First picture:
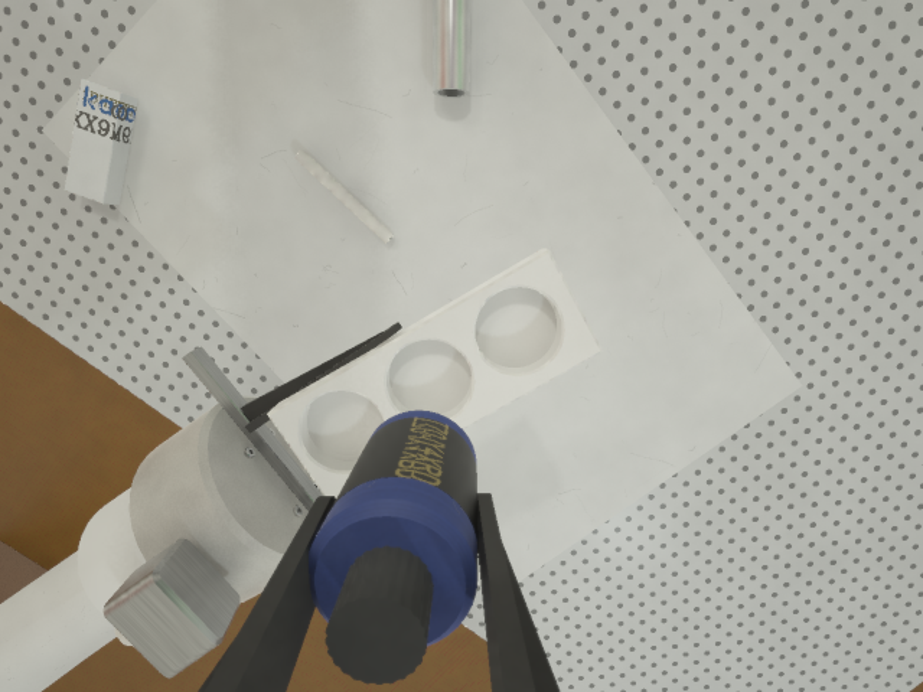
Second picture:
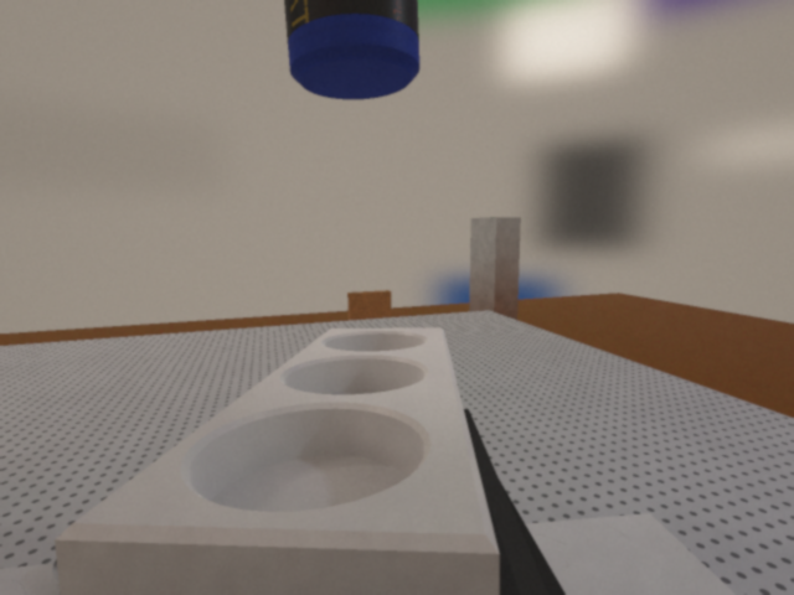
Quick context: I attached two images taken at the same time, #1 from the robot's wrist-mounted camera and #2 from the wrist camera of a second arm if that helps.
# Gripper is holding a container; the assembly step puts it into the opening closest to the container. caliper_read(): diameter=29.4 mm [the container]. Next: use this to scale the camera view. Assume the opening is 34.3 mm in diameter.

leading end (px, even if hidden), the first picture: (421, 460)
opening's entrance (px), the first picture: (429, 382)
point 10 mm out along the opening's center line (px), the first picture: (428, 389)
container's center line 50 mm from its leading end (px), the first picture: (389, 588)
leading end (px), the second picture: (356, 82)
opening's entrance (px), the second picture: (355, 371)
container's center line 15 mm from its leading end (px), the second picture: (352, 11)
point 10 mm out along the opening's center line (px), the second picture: (354, 331)
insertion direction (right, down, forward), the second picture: [0.02, 1.00, 0.09]
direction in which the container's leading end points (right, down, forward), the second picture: [0.05, 0.99, 0.14]
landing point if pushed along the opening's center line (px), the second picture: (363, 372)
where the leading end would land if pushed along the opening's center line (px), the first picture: (429, 389)
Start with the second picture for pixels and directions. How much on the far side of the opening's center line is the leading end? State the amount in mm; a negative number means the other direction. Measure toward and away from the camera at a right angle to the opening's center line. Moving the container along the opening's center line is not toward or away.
-2
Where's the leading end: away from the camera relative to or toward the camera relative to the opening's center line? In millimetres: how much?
toward, 2 mm
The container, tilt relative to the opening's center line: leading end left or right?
right
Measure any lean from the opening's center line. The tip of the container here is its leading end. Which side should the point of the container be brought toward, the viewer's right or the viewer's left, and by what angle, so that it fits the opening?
The viewer's left, 2°
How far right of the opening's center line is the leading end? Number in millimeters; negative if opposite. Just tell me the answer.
2
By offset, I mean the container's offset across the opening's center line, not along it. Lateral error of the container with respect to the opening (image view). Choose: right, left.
Right
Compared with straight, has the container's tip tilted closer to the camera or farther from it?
Farther from the camera.
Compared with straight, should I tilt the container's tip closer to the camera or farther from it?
Closer to the camera.
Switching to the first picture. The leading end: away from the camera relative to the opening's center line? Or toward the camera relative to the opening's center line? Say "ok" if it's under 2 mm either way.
away
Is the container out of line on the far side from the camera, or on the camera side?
On the far side from the camera, 3 mm.
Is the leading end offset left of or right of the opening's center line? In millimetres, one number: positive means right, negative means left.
0
